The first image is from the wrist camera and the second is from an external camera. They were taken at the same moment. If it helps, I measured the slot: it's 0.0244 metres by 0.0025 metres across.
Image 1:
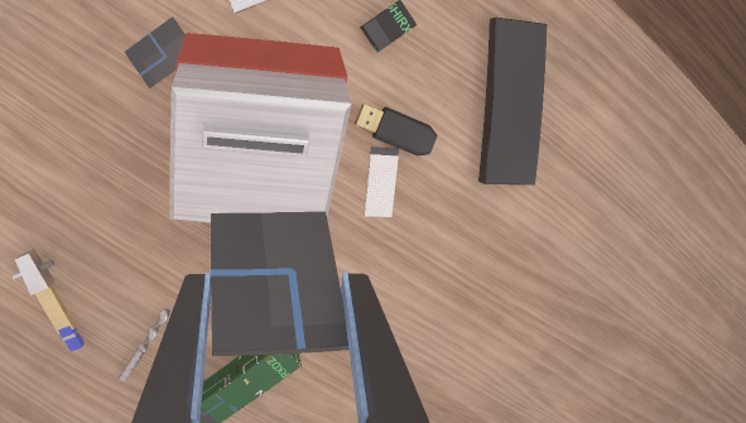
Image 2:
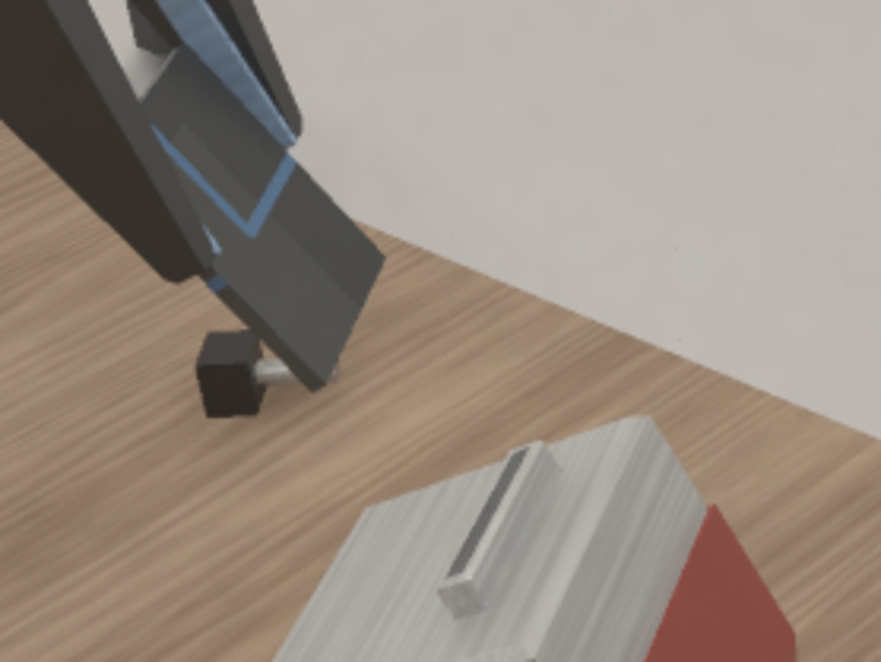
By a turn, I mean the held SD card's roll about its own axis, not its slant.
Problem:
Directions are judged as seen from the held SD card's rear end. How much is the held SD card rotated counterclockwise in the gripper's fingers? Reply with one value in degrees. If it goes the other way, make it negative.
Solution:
-3

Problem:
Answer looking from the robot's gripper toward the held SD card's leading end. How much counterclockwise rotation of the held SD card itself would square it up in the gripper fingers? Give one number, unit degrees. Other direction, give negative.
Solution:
+3

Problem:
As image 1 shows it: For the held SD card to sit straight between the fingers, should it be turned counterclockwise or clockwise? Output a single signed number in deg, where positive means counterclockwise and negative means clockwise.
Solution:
+3
